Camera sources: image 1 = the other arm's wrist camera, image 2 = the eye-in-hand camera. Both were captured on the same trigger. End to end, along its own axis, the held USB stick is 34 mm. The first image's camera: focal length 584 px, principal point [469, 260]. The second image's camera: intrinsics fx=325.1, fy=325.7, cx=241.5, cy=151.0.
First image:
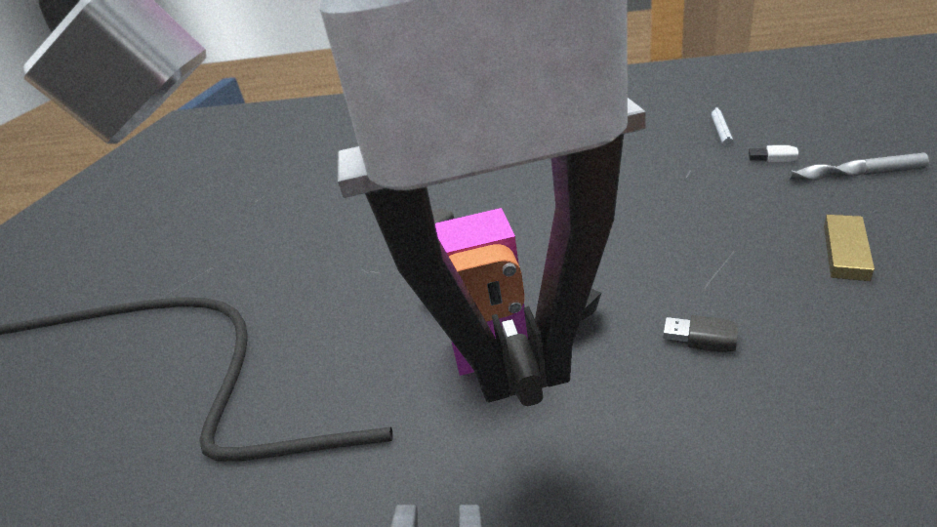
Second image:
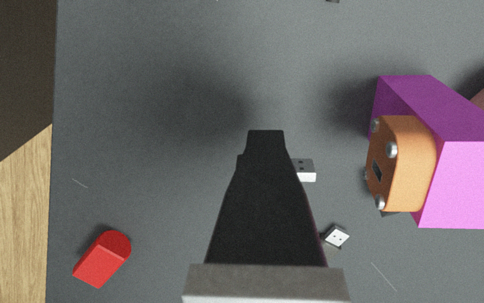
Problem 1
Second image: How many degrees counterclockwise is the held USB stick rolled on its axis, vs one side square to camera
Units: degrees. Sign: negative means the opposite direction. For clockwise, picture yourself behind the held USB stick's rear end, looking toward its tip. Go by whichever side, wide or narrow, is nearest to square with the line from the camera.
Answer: -33
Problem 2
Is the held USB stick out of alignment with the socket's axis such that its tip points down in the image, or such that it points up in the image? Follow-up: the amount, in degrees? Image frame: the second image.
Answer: 0°
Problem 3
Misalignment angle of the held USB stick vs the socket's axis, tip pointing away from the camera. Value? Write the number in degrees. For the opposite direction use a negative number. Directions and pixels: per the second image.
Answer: 0
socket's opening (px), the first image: [494, 293]
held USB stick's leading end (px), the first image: [508, 331]
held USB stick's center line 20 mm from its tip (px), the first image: [521, 365]
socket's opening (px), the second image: [376, 170]
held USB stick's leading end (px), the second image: [314, 169]
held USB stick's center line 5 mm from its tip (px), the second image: [302, 169]
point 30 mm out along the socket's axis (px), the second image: [306, 169]
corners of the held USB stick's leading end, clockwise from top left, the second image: [312, 158], [316, 173], [315, 182], [312, 166]
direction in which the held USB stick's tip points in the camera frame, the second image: [1.00, 0.00, -0.07]
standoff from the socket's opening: 26.6 mm
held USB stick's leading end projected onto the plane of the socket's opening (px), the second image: [376, 170]
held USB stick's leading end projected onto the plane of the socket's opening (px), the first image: [494, 293]
